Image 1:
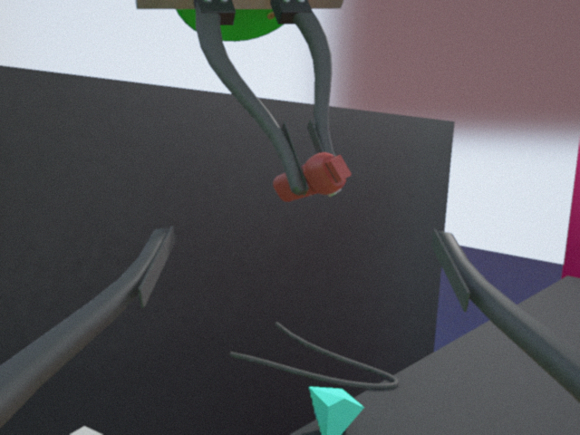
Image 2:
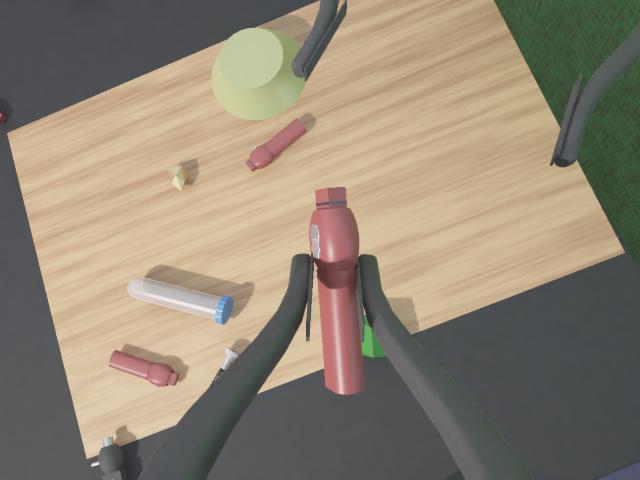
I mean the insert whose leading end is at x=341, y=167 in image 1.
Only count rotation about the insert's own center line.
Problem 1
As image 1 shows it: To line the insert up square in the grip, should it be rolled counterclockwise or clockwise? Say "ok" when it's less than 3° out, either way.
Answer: clockwise
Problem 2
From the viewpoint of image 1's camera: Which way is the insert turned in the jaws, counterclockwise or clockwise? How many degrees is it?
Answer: 24° counterclockwise
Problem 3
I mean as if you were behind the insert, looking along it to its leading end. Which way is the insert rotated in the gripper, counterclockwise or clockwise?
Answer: clockwise
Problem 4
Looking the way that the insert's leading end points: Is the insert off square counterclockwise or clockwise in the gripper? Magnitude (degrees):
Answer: 24° clockwise
